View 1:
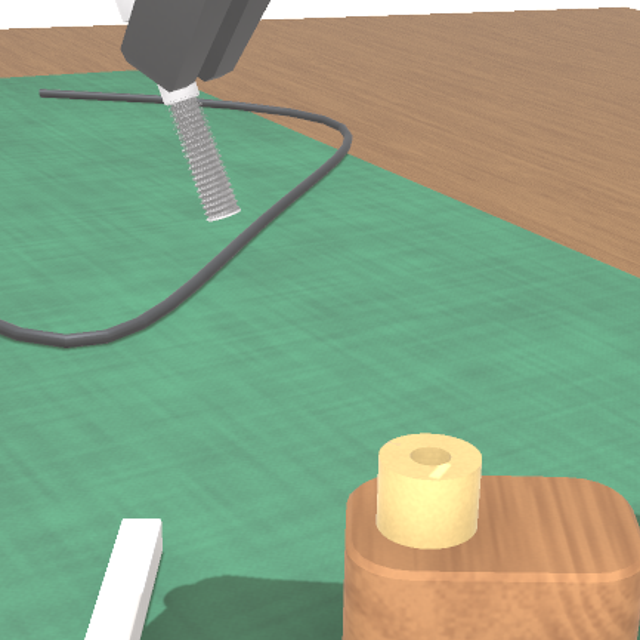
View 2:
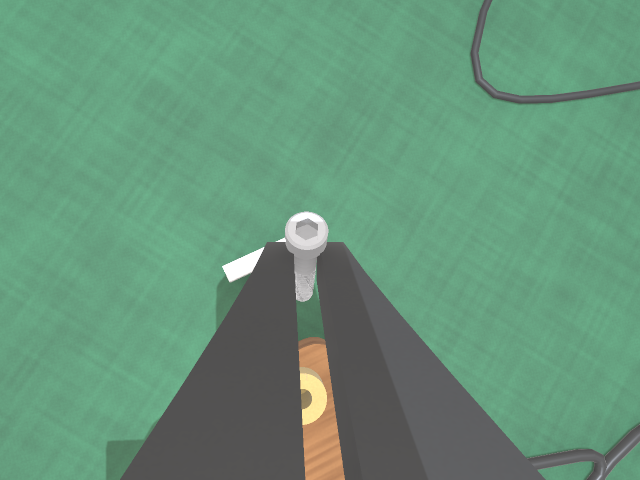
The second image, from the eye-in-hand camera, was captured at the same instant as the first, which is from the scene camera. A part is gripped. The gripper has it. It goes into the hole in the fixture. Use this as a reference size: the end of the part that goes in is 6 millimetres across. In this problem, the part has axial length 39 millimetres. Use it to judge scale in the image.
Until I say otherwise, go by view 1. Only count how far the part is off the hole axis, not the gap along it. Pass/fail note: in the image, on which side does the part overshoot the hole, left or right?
Left
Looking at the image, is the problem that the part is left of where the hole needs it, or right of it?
It's left of it.
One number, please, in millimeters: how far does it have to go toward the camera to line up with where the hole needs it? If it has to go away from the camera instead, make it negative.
+15.2 mm
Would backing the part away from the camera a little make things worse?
Yes
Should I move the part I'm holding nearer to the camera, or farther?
I should move it nearer.
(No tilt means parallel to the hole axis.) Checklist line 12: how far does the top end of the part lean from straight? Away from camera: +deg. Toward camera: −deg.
9°
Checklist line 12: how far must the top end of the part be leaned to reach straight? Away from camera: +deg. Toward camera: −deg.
-9°
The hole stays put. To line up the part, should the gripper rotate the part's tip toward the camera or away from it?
Rotate the tip 9° away from the camera.
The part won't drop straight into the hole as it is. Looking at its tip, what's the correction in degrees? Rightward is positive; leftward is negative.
-20°
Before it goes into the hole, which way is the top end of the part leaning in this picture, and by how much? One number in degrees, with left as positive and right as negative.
20°
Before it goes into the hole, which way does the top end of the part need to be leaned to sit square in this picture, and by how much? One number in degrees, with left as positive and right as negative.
-20°
